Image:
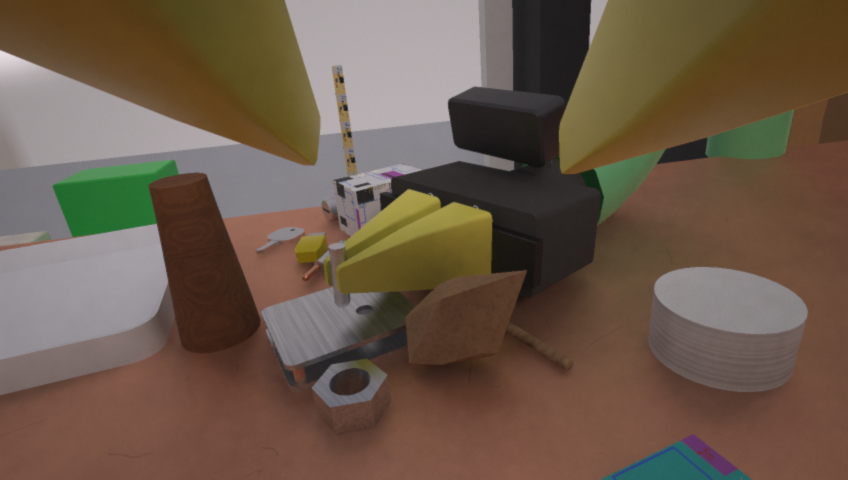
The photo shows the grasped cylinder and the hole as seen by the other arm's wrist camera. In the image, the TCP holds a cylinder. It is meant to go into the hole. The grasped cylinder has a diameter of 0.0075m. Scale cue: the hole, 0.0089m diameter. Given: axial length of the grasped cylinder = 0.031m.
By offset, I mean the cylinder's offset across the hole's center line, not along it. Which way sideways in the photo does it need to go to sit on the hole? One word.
right
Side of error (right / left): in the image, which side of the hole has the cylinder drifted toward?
Left
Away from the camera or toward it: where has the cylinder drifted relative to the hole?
Toward it
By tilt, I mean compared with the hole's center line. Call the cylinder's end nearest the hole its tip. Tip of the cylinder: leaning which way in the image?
Left
